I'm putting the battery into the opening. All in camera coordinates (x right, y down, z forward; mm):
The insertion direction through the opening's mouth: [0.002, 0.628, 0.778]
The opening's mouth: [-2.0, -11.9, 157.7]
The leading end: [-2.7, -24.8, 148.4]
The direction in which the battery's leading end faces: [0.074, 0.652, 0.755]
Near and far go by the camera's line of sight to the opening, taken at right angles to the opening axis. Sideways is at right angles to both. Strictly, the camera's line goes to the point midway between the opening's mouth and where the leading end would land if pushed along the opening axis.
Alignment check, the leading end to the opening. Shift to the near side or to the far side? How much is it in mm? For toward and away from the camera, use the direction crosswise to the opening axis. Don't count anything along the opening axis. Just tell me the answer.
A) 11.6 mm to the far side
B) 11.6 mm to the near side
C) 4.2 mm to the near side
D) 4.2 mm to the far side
C
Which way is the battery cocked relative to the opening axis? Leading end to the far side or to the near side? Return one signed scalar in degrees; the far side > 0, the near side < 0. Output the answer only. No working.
-2
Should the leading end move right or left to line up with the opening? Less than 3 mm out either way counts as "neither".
neither
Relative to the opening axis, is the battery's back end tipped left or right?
left
